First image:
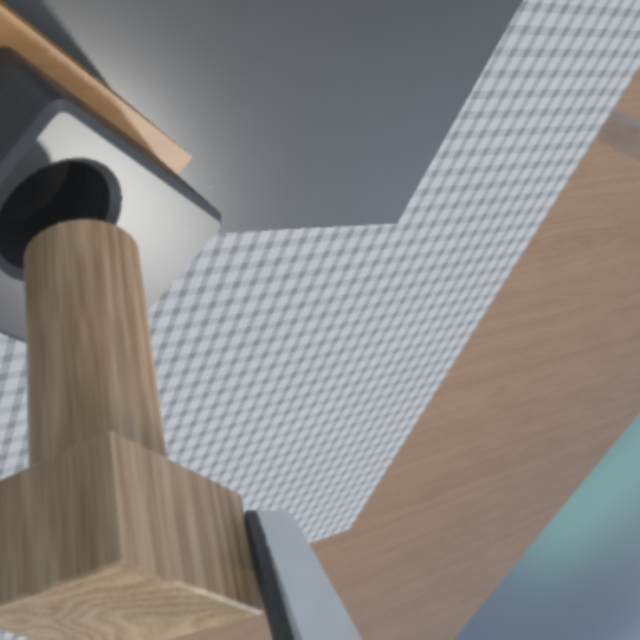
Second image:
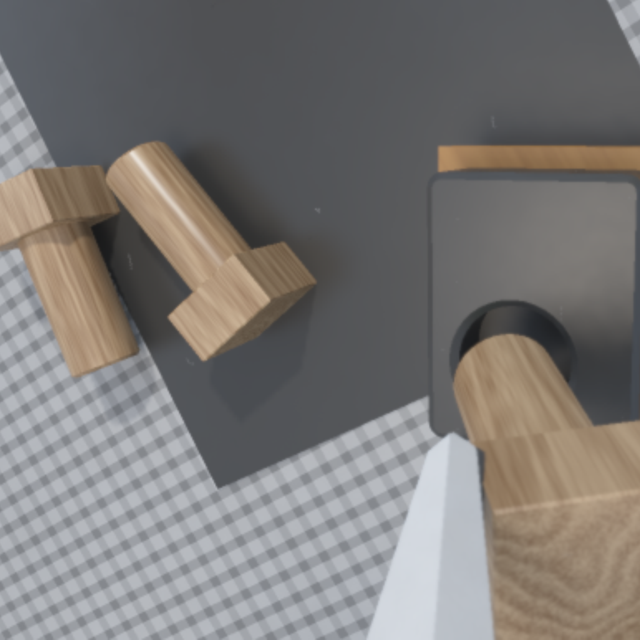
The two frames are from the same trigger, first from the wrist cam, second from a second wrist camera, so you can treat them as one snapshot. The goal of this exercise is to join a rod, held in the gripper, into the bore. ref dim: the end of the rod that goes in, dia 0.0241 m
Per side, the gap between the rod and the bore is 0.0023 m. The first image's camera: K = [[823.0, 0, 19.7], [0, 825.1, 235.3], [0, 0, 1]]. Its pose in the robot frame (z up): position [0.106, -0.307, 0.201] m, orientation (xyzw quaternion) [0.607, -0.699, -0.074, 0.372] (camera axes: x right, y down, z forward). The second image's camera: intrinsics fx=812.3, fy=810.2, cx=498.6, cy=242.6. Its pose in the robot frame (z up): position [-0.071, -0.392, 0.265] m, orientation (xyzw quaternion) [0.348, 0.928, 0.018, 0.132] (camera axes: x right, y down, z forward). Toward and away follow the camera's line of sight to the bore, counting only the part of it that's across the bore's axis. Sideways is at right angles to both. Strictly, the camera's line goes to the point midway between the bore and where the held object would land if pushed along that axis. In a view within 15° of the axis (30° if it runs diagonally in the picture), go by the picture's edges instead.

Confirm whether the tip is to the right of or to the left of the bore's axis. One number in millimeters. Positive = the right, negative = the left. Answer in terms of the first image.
-1

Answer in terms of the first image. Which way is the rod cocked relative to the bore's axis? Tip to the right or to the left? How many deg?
Right, 27°
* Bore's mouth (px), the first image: (58, 222)
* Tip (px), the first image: (81, 253)
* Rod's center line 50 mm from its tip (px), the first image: (98, 479)
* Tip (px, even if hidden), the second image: (503, 379)
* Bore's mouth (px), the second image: (512, 364)
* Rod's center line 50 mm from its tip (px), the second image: (563, 505)
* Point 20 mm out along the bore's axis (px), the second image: (493, 388)
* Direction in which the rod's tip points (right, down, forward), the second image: [-0.21, -0.29, 0.94]
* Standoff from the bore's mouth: 12 mm
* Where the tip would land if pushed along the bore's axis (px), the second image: (514, 366)
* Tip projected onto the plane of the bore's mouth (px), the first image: (55, 223)
